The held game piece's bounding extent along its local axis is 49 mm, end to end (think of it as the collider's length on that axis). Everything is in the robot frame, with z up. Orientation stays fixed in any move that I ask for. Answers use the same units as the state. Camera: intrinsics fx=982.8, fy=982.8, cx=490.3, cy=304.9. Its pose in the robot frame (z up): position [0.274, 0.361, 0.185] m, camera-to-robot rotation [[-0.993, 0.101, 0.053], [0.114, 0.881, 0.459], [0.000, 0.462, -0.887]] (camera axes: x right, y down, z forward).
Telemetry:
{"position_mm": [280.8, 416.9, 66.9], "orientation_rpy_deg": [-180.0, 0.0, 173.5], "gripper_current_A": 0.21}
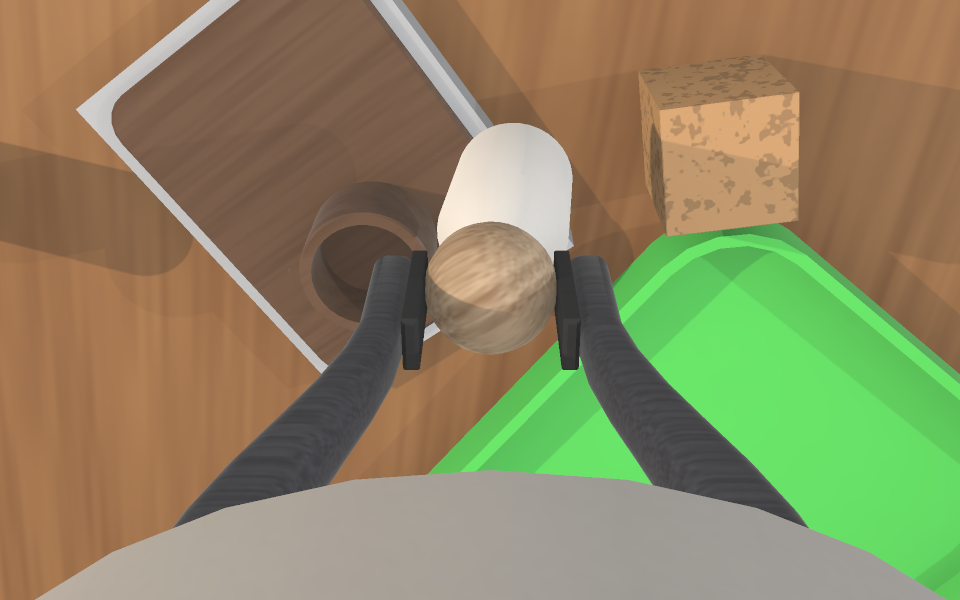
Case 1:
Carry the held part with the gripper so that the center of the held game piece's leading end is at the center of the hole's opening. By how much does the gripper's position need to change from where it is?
[28.5, 17.6, -6.1]
